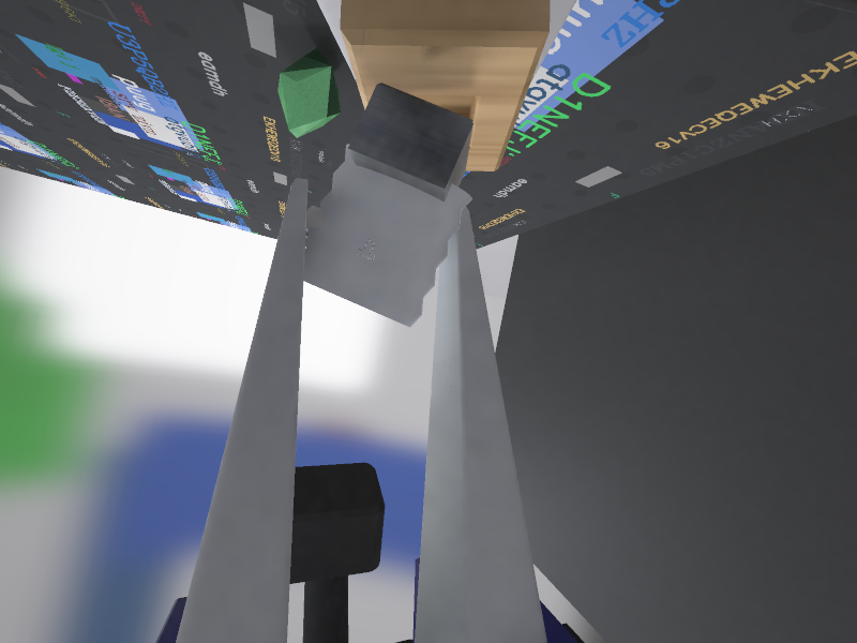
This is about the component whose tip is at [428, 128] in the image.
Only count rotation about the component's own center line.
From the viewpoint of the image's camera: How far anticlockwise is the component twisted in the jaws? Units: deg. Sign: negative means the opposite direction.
22
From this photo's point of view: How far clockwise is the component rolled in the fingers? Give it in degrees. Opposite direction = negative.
-22
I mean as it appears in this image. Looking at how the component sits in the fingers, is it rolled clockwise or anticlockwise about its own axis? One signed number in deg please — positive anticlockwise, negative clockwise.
22
